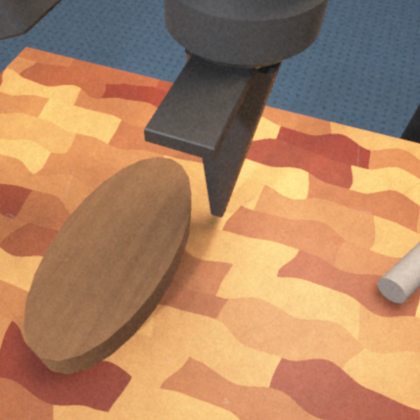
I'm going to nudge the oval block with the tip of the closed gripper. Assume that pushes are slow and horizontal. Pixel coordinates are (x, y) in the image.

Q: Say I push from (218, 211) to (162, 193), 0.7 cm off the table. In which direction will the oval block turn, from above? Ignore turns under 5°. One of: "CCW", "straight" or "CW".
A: CCW
